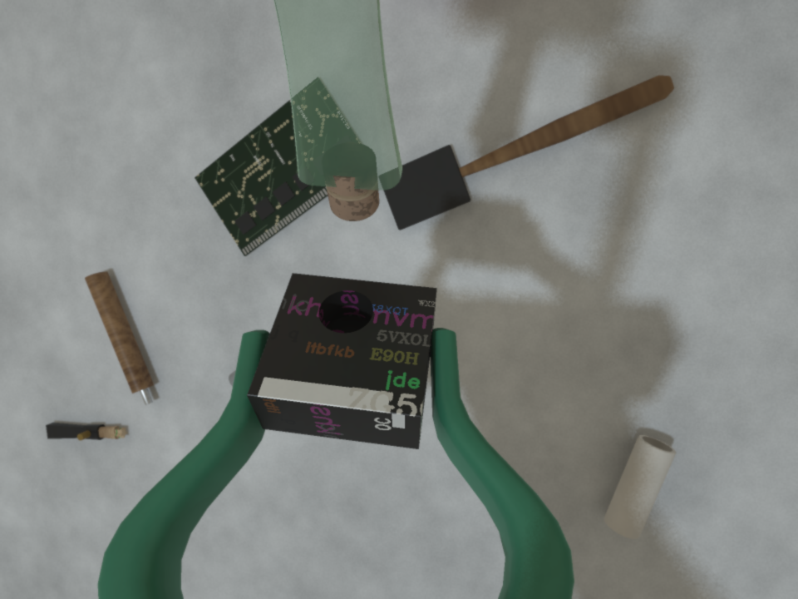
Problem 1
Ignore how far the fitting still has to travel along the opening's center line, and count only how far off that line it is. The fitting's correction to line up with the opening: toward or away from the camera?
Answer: Toward

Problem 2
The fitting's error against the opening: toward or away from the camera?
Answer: Away

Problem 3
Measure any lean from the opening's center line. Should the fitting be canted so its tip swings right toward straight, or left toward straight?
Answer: Left

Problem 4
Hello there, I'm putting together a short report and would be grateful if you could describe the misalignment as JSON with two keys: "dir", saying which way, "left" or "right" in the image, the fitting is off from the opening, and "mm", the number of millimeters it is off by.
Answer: {"dir": "right", "mm": 5}

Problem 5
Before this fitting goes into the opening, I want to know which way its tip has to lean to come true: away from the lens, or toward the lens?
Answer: Toward the lens

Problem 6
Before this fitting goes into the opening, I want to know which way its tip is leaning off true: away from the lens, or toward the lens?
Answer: Away from the lens
